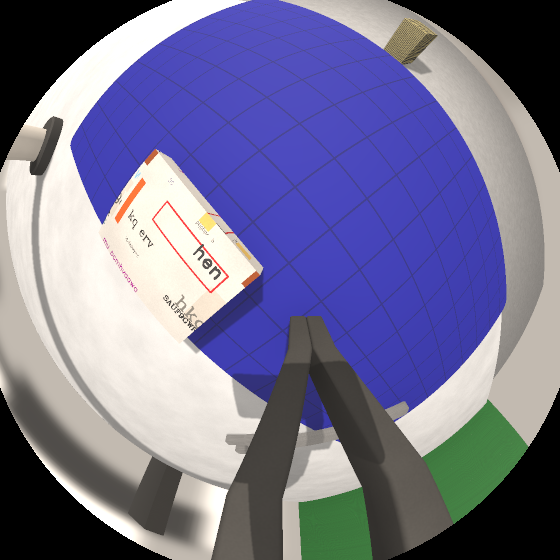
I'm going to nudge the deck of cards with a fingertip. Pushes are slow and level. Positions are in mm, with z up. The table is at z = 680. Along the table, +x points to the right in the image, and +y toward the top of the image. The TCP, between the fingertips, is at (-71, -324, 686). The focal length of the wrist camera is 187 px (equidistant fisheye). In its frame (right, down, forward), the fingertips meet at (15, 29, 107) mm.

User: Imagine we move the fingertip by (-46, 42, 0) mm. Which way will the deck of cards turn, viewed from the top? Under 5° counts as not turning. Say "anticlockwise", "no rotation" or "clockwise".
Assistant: anticlockwise

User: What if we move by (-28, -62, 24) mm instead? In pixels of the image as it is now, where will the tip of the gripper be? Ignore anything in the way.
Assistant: (260, 423)

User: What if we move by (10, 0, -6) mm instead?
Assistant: (318, 324)

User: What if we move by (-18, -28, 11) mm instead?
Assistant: (274, 378)

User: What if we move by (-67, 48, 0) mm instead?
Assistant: (185, 250)
